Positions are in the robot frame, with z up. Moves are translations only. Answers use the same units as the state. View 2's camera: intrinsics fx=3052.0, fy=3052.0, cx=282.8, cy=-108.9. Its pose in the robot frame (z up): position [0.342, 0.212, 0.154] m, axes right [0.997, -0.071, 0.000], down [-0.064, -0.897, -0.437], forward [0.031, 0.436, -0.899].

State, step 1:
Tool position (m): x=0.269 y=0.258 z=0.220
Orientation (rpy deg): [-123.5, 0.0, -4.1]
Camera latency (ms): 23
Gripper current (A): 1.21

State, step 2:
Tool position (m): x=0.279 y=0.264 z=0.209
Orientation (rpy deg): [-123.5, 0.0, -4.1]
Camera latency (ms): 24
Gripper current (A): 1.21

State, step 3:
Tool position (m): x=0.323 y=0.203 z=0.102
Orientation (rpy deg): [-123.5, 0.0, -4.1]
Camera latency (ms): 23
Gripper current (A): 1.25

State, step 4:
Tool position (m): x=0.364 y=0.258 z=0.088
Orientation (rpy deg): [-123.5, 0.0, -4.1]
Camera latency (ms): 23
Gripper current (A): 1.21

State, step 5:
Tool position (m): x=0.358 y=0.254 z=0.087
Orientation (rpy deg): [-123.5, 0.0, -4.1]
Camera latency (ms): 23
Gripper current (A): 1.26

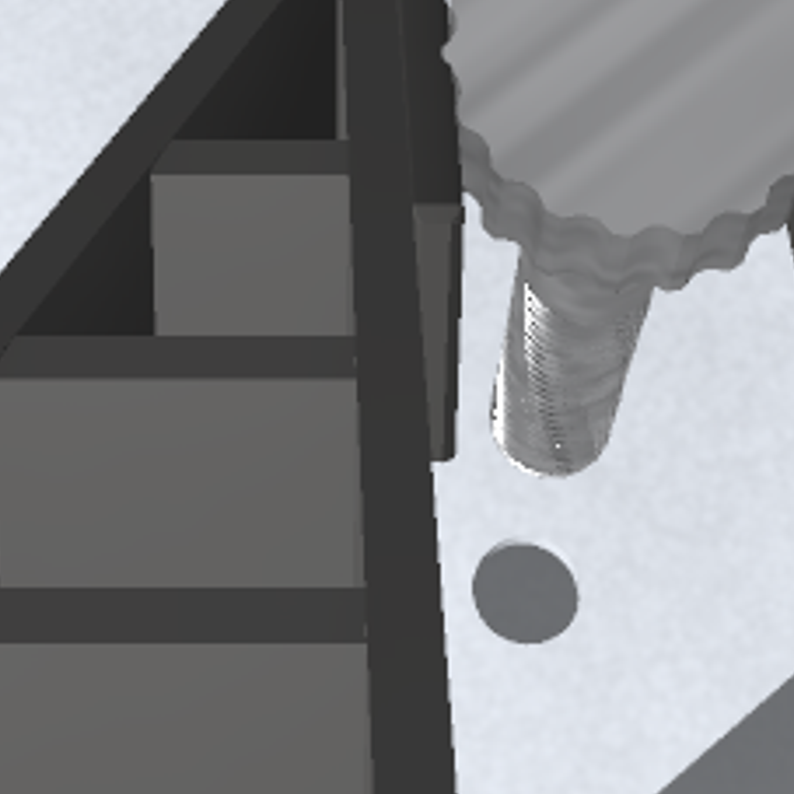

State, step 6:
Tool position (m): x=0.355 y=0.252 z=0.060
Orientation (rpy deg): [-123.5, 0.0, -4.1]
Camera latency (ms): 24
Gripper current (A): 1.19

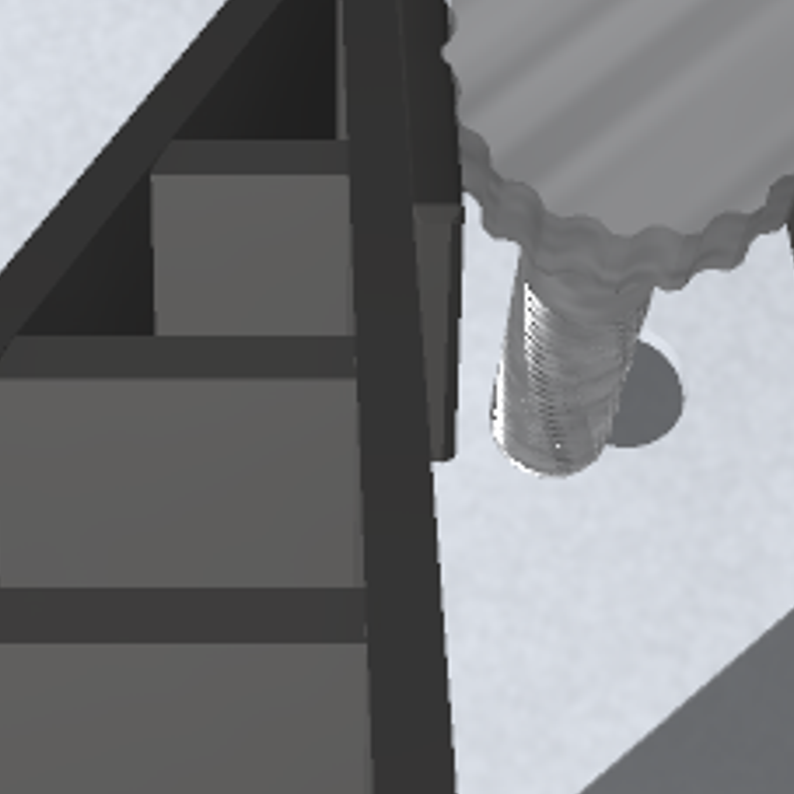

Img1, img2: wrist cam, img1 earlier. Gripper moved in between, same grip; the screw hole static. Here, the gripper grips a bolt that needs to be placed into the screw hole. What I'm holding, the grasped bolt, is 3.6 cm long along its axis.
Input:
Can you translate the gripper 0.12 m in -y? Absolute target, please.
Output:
x=0.355 y=0.132 z=0.060

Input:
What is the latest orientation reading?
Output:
[-123.5, 0.0, -4.1]

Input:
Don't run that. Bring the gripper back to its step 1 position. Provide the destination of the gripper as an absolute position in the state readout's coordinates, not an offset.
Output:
x=0.269 y=0.258 z=0.220
